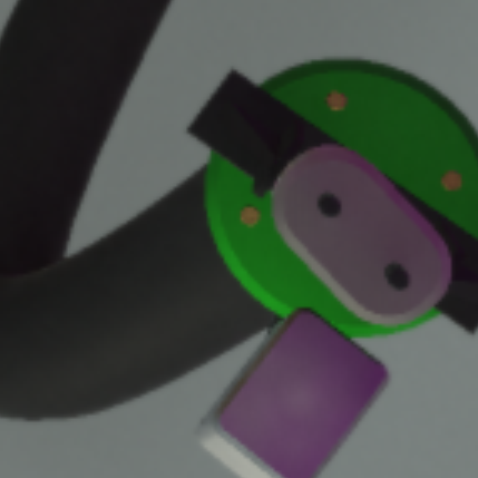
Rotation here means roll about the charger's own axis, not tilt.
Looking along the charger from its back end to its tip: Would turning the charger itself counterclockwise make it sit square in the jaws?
no
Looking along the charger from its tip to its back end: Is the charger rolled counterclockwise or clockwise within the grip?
clockwise
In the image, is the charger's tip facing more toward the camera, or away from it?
toward
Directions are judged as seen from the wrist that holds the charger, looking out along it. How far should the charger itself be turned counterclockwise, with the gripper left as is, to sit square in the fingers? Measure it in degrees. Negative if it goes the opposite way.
-12
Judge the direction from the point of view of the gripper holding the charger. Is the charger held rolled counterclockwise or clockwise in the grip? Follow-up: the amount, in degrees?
counterclockwise, 12 degrees
